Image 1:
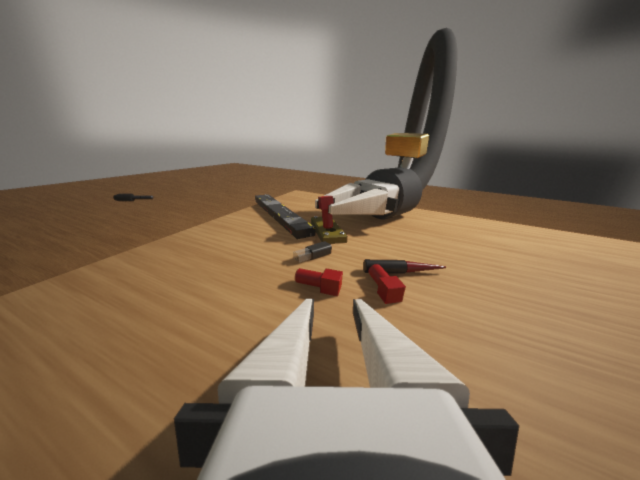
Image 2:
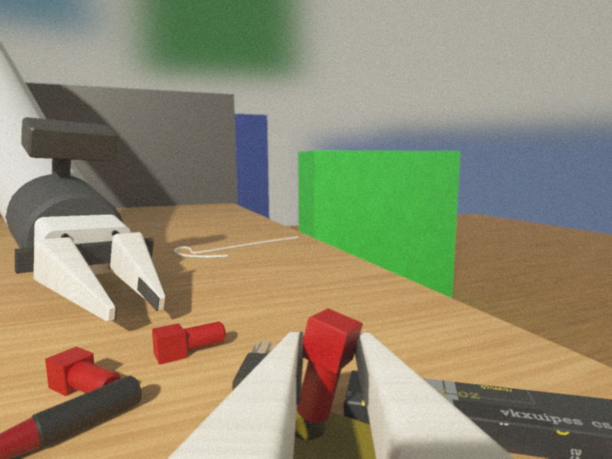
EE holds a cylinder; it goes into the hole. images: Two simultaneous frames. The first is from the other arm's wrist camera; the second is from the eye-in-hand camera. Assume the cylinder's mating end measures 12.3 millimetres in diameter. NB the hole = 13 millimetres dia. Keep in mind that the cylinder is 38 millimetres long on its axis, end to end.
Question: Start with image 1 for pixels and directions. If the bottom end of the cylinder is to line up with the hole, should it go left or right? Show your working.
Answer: Bottom at [328, 227], hole at [331, 229]
Gap along the axis ≈ 3.1 mm
Pushed straight in, it lands at [328, 230]
Its miss has a component of 2.8 px left
Scale that way ≈ 0.82 px/mm
Offset = 2.8 / 0.82 = 3.4 mm
=> right
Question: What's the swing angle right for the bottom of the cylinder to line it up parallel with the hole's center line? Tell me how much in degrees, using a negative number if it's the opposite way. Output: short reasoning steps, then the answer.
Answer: Bottom at [328, 227]
30 mm back along its center line: [325, 202]
If it were straight, that would be at [329, 203]
The difference has a component of 4.0 px left
At about 0.85 px/mm, that's 4.0 / 0.85 = 4.7 mm
Its top leans asin(4.7 / 30) = 9° that way, so its bottom points right
=> -9
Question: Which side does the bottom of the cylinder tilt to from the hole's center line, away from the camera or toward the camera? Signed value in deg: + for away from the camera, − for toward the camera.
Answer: -10
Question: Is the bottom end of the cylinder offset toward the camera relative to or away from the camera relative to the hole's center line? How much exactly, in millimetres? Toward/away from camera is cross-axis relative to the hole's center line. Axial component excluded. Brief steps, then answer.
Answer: Image 1: bottom at [328, 227], hole at [331, 229]
Image 2: bottom at [311, 414], hole at [307, 428]
Let g be the gap along the axis, d the offset away from image 1's camera, and s the offset to the right in image 1
s ≈ -3.4 mm
In image 1 it looks 2.4 mm out along the axis: 0.93 g + 0.37 d = 2.4
In image 2 it looks 4.4 mm out along the axis: 0.81 g - 0.42 d - 0.4 s = 4.4
Solving: g = 3.1 mm, d = -1.3 mm
=> toward, 1.3 mm
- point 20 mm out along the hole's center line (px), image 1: [332, 214]
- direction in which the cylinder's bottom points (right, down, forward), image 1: [0.10, 0.96, 0.24]
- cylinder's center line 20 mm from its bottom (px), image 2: [324, 365]
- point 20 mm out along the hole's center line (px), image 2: [307, 376]
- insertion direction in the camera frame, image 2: [0.01, 0.99, 0.16]
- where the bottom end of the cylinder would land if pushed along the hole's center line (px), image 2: [311, 422]
